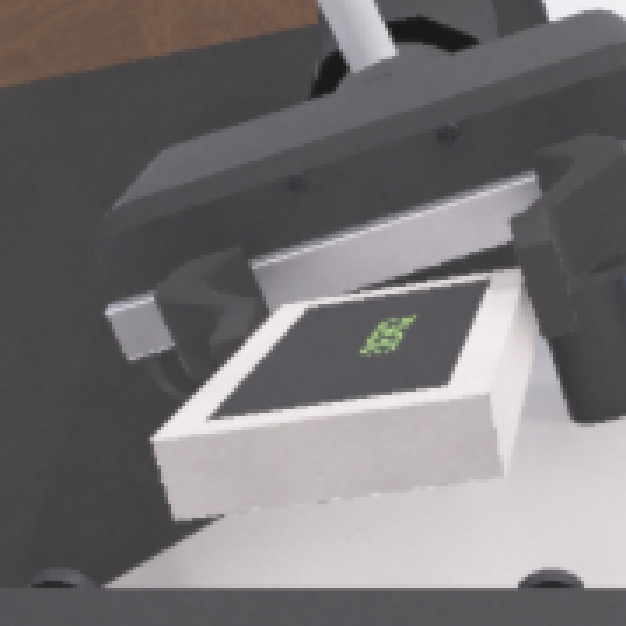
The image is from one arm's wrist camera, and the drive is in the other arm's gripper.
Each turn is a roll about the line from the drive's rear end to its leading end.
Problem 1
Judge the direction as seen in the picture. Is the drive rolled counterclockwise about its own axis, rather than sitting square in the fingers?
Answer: no
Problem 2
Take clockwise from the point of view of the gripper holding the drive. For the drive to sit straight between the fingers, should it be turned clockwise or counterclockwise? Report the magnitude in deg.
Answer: clockwise, 7°
